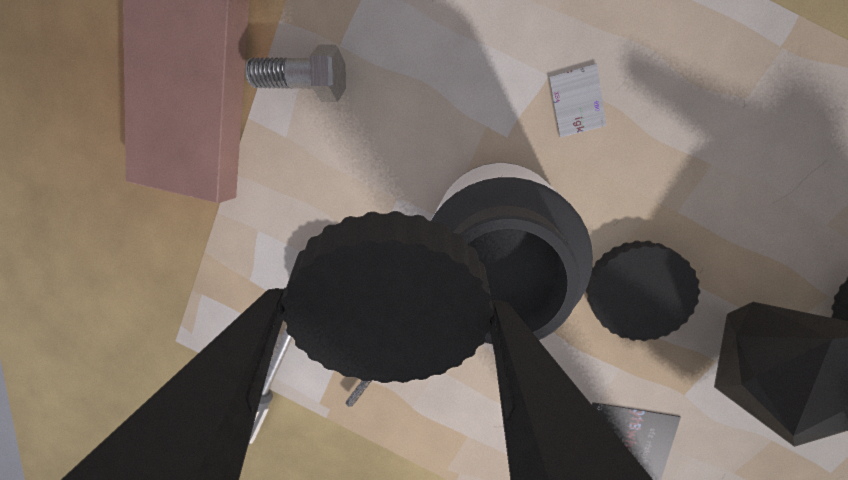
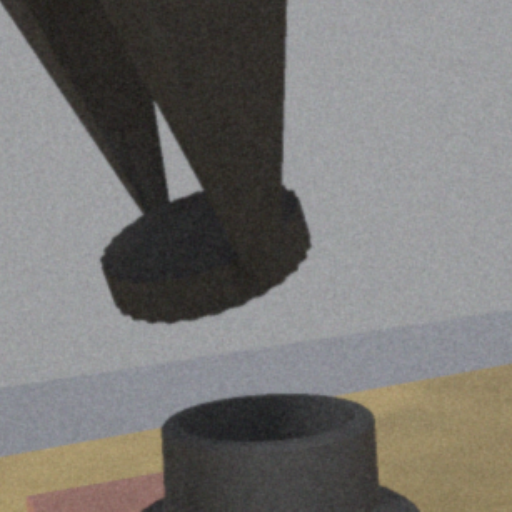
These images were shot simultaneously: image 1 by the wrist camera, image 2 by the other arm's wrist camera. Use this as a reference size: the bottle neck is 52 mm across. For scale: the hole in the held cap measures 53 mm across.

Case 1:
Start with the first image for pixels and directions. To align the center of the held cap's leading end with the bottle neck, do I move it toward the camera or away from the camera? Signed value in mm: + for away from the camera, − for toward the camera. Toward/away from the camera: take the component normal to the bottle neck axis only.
4.2
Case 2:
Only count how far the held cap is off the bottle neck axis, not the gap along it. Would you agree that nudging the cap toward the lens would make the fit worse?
Yes
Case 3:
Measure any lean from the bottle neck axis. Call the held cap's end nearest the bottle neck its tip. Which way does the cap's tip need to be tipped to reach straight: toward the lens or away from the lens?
Away from the lens, by 21°.
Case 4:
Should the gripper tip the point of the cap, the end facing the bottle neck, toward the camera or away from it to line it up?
Away from it
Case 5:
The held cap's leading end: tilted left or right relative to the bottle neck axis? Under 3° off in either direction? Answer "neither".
Left
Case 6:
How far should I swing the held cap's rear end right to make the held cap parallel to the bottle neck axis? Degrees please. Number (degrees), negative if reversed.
-11
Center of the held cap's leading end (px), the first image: (390, 291)
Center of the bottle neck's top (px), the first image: (507, 284)
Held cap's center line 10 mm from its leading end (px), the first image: (389, 316)
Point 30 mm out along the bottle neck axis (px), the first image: (513, 322)
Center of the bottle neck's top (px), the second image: (267, 417)
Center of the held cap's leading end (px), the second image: (212, 266)
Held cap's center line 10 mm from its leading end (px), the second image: (201, 235)
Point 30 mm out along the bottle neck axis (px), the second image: (260, 292)
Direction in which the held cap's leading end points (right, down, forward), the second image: [0.29, 0.92, 0.27]
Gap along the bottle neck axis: 33.4 mm
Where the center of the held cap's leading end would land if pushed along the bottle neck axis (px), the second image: (219, 388)
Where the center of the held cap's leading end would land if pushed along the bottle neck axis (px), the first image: (409, 256)
